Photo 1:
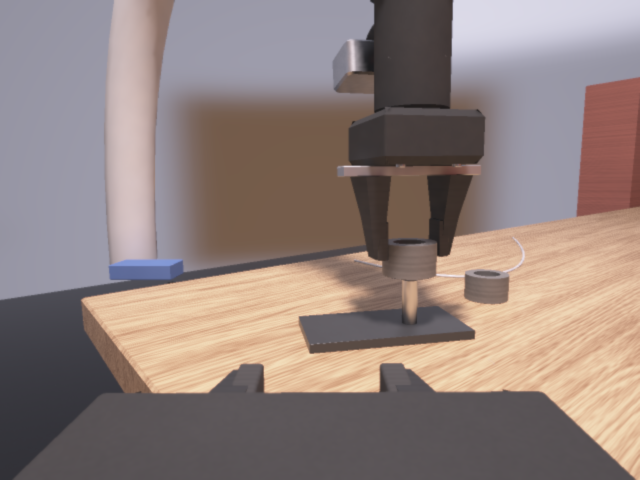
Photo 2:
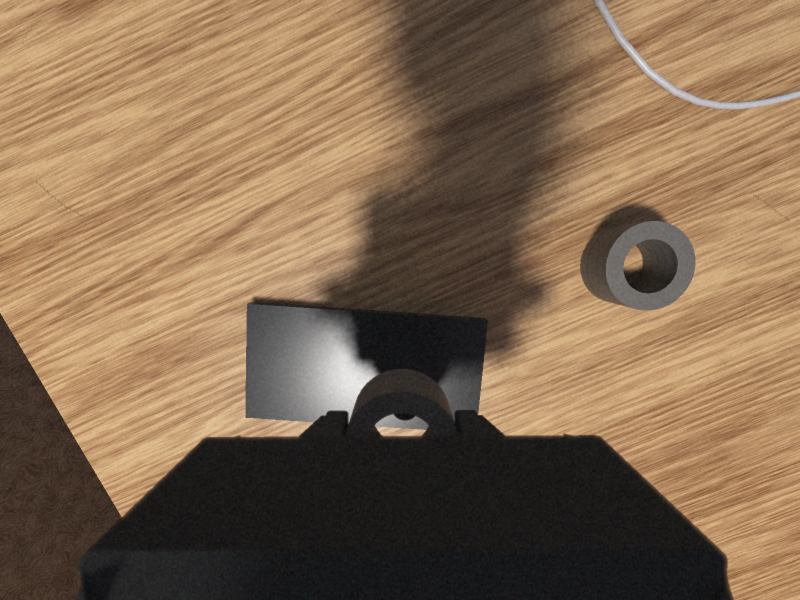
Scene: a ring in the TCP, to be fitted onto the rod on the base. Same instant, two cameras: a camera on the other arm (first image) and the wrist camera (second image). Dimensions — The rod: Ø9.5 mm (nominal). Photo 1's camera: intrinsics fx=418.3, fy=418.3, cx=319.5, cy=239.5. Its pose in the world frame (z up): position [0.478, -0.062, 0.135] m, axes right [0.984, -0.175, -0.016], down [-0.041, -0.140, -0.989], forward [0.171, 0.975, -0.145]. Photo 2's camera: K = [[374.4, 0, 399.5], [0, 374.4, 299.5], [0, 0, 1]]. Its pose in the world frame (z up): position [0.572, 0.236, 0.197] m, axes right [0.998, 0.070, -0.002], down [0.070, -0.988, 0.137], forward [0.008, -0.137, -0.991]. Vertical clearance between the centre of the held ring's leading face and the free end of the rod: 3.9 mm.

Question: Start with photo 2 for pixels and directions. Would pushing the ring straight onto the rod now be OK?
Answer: Yes. It's lined up and straight, so guide it straight on.
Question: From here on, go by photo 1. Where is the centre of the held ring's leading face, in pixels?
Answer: (408, 273)
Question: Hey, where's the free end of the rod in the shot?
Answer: (409, 279)
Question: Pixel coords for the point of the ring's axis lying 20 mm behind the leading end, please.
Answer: (409, 242)
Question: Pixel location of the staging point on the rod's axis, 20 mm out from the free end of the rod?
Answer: (410, 248)
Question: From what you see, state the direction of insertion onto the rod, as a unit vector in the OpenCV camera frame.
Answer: [0.02, 0.99, 0.14]
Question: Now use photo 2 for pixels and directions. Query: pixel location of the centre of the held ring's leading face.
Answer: (401, 415)
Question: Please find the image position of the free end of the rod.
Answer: (405, 407)
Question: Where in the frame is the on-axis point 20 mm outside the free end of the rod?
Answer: (405, 436)
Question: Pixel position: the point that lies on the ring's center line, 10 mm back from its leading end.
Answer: (401, 429)
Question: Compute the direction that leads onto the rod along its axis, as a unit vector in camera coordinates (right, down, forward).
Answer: [0.00, -0.14, 0.99]
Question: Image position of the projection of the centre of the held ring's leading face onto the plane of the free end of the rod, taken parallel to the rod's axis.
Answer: (401, 410)
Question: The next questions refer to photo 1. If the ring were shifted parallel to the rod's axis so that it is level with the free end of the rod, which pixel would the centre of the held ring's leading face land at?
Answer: (408, 280)
